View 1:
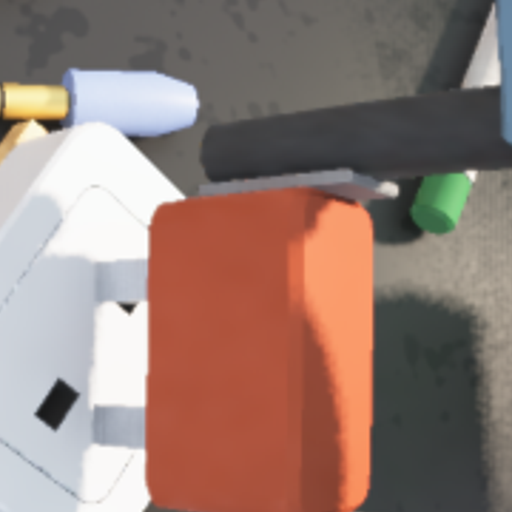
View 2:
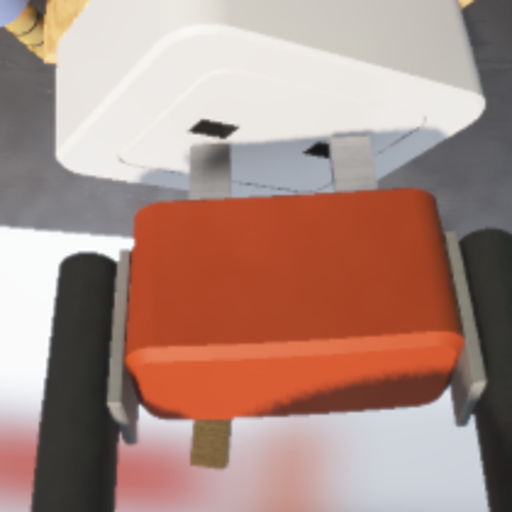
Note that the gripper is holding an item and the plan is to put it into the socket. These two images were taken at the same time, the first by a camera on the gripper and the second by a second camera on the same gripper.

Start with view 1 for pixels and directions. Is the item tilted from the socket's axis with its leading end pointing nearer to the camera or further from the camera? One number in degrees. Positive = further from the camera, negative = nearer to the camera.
-16
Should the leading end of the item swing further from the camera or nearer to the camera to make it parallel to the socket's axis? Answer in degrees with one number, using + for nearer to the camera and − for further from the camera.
-16
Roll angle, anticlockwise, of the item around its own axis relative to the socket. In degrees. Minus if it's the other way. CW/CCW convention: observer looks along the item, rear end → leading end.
34
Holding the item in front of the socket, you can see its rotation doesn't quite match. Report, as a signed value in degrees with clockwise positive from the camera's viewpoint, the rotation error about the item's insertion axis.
-34 degrees
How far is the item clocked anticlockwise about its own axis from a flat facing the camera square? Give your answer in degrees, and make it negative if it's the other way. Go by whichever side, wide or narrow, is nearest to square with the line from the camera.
0
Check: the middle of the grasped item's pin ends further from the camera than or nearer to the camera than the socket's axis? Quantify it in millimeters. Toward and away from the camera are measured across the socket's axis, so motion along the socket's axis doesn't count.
0.3 mm further
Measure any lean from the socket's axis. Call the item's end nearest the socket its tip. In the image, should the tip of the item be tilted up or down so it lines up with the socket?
up
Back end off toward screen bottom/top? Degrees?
Toward screen top, 5°
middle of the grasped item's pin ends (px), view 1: (100, 353)
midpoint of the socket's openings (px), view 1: (95, 346)
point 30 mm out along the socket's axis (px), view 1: (211, 360)
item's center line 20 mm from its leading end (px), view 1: (204, 354)
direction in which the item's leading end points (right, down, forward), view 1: [-0.75, 0.00, 0.66]
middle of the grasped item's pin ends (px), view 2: (279, 146)
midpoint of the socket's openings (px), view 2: (272, 140)
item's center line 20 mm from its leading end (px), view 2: (287, 250)
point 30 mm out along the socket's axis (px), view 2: (294, 323)
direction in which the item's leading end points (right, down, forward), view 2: [0.00, -0.71, 0.71]
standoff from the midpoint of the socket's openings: 1.4 mm
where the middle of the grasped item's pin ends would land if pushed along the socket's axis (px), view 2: (278, 139)
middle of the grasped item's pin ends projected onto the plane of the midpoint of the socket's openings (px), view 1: (96, 352)
